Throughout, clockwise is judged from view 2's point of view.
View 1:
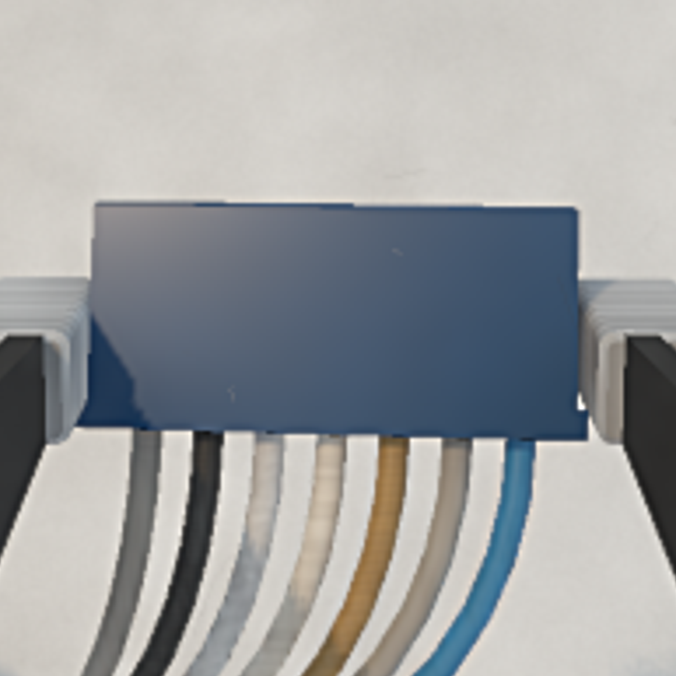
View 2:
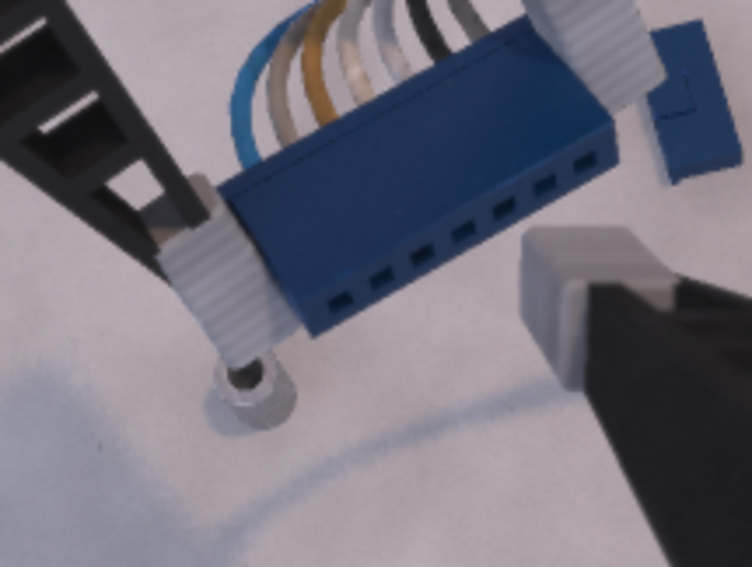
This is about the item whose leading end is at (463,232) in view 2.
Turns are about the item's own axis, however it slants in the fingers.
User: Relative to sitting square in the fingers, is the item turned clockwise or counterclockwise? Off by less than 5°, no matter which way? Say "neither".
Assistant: clockwise

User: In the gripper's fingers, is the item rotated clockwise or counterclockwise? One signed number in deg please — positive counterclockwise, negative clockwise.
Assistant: -6

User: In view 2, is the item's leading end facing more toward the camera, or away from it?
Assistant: toward
